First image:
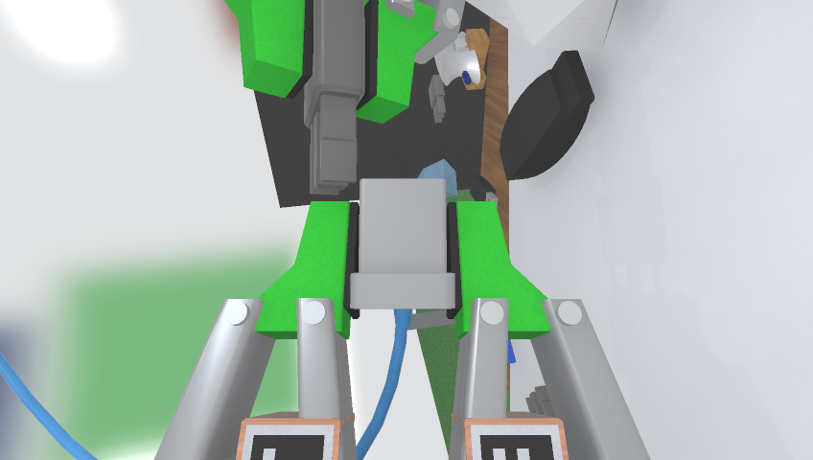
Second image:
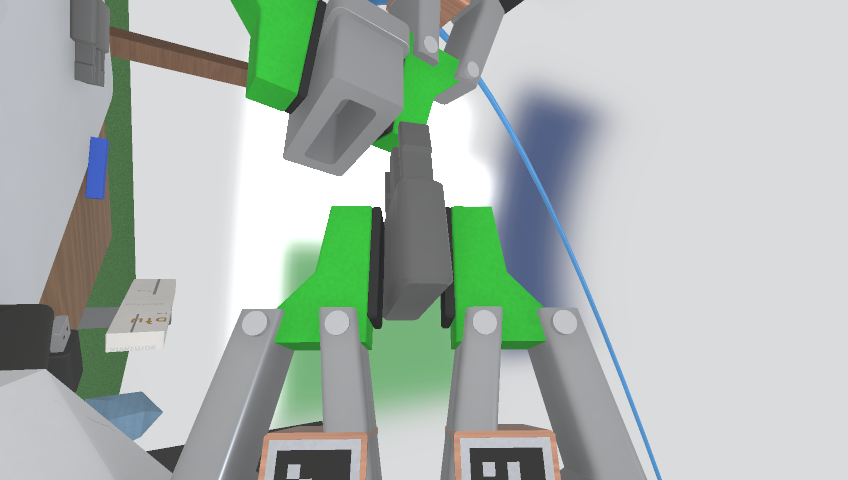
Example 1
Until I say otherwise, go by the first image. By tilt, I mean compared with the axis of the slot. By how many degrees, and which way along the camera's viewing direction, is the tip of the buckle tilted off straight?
4.2° away from the camera

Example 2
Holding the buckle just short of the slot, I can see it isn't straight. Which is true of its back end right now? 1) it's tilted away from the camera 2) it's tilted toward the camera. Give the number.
2

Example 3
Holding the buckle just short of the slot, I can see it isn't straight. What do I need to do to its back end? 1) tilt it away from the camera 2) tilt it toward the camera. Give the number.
1

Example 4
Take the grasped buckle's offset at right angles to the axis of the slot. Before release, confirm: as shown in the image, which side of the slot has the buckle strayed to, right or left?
Left

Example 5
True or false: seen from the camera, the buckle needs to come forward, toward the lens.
False
